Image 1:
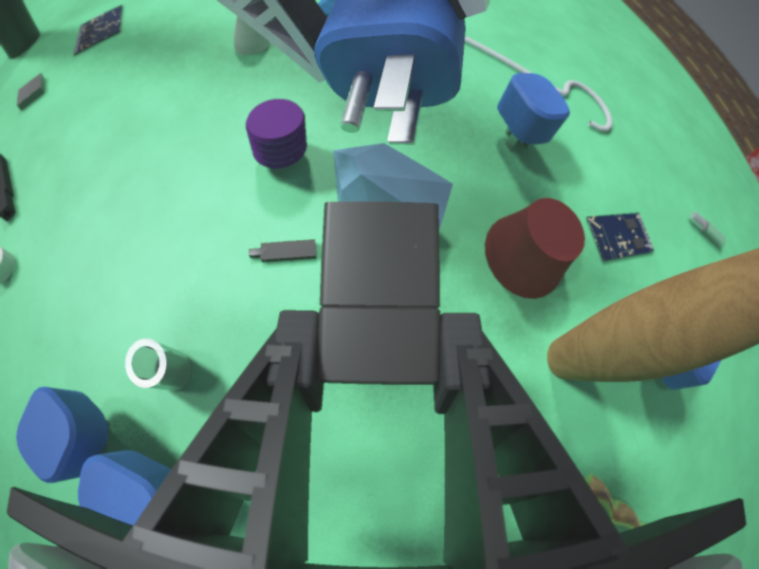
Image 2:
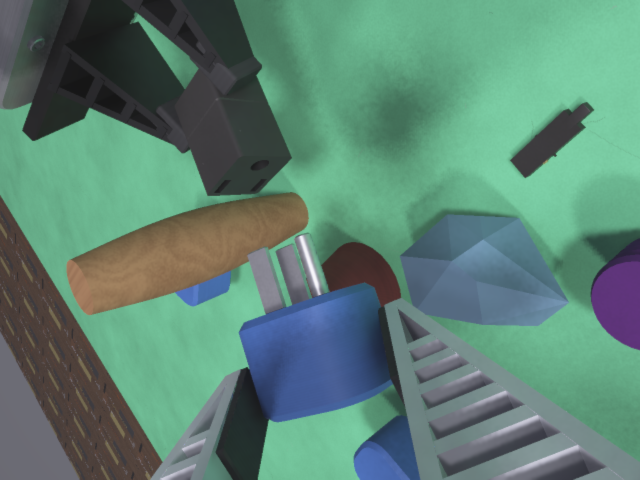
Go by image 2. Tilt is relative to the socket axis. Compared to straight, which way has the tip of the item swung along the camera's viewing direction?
Toward the camera
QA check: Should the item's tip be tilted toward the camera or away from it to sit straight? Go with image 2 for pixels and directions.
The tip should be tilted 9° away from the camera.
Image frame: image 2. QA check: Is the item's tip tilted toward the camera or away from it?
The tip is tilted 9° toward the camera.
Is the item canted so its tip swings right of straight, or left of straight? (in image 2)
Right
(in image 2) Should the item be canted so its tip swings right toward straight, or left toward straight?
Left
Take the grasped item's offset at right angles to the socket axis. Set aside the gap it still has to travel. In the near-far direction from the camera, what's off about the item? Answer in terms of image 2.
It's too near the camera.
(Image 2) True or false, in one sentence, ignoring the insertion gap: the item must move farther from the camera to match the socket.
True, it must move farther from the camera.
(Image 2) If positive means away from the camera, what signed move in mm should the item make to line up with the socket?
+1 mm
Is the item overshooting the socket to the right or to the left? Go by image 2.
right
